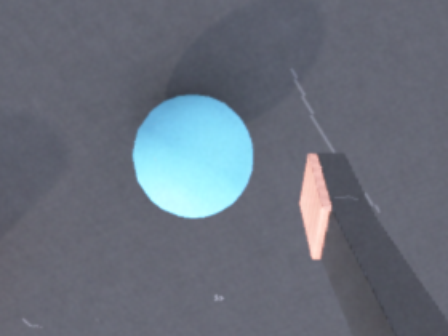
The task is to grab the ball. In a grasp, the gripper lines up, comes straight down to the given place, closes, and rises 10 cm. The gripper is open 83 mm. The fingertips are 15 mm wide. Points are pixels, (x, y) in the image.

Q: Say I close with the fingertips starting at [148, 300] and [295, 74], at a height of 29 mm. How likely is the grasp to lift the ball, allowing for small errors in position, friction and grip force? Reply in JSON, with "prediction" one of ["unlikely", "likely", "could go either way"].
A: {"prediction": "unlikely"}
